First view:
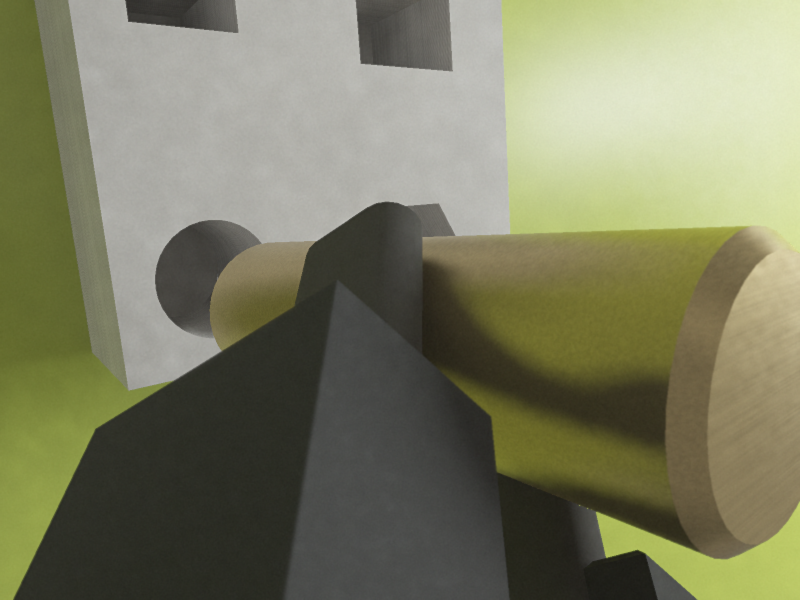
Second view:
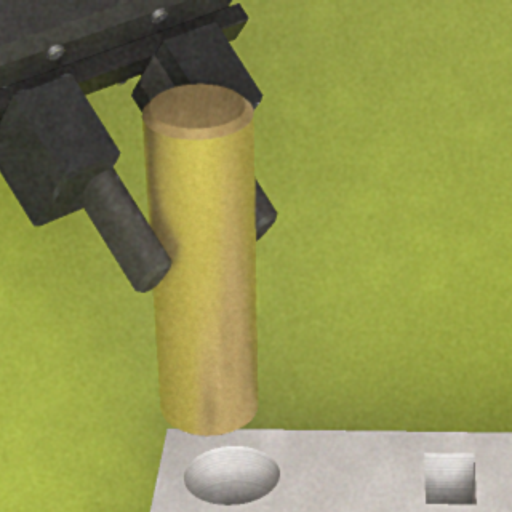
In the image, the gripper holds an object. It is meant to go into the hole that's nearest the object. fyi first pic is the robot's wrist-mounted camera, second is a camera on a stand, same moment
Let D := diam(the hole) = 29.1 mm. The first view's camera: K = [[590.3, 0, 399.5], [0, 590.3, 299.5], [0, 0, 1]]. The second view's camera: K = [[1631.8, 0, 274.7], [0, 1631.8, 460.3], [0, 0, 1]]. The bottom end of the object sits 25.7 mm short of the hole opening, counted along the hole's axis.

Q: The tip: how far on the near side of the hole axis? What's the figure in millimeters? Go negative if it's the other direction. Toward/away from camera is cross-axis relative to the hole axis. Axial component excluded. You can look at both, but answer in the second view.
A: +1.9

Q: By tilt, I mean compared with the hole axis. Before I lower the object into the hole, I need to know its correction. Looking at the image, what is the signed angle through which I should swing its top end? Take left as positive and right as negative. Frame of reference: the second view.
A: 2°

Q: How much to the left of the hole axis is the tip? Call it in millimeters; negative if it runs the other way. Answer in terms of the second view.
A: +5.2

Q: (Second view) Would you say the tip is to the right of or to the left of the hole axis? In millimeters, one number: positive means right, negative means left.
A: -5.2

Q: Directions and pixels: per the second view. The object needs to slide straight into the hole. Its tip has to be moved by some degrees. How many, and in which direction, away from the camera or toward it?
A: 2 degrees, toward the camera.

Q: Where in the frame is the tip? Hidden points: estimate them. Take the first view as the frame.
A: (272, 309)

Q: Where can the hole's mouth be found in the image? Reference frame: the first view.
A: (217, 279)

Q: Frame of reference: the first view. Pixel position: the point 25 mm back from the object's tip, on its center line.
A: (332, 319)

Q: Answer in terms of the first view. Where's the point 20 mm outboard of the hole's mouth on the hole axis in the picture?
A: (248, 286)

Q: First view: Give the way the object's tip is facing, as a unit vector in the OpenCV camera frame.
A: [-0.61, -0.06, 0.79]

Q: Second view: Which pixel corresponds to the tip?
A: (209, 410)

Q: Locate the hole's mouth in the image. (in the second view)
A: (231, 475)

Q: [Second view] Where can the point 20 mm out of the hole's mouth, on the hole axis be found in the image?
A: (228, 421)

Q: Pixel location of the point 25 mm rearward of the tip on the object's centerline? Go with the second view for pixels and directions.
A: (206, 339)

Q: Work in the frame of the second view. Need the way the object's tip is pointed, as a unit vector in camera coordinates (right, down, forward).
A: [0.01, 0.78, 0.63]

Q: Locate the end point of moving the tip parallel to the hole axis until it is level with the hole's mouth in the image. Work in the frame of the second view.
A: (214, 480)

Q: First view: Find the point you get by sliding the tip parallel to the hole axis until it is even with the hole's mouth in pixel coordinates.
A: (230, 297)
